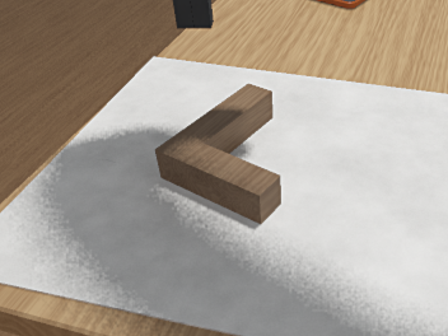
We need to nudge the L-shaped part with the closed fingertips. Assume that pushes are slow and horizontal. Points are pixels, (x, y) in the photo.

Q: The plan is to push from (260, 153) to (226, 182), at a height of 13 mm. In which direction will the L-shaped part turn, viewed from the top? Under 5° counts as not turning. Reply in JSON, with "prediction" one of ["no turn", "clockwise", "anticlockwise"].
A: {"prediction": "clockwise"}
